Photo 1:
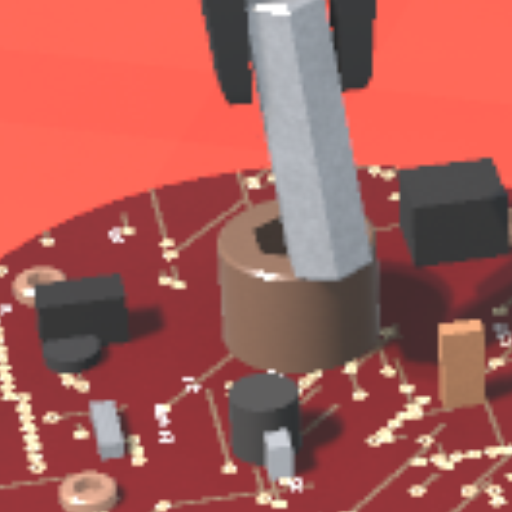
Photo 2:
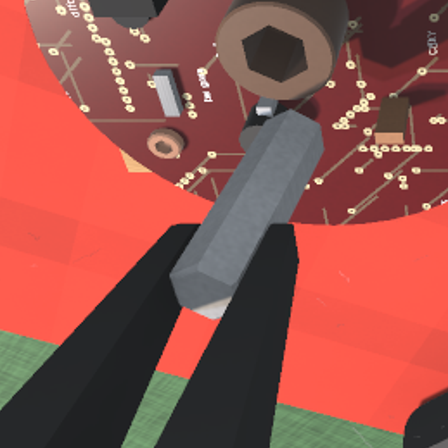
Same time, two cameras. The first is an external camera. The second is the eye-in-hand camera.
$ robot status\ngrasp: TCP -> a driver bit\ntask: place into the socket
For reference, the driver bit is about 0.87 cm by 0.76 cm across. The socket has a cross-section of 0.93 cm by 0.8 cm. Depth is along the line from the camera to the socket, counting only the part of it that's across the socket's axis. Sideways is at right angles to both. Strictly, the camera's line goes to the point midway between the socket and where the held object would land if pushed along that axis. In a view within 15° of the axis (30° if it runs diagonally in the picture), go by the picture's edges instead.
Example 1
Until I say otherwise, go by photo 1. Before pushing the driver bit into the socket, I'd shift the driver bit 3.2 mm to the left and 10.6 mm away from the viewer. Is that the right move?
No. Swing the driver bit's back end 6.6° to the right and 2.6° toward the viewer, pivoting on its tip. Then make that move, and push it straight in.
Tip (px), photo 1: (331, 263)
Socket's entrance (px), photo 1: (296, 235)
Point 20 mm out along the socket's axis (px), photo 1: (287, 62)
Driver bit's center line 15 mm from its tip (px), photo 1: (306, 130)
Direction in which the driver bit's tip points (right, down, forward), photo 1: [0.09, 0.88, 0.47]
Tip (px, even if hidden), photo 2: (296, 133)
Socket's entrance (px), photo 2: (275, 54)
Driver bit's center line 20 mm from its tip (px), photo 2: (241, 230)
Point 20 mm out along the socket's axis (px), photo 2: (235, 152)
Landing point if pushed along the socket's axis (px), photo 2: (301, 119)
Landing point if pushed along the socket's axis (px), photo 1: (332, 289)

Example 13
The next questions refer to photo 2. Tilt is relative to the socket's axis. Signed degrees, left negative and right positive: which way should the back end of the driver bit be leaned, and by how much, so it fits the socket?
+7.1°

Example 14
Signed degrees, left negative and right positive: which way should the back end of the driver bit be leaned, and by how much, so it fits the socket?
+7.1°

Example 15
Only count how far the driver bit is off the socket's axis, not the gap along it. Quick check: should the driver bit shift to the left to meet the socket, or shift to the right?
It should shift to the left.

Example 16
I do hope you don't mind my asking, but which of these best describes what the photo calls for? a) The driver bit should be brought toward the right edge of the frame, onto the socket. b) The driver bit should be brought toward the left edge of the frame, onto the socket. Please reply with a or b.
b

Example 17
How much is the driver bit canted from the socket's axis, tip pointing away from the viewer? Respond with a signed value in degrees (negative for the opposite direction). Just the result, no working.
0.6
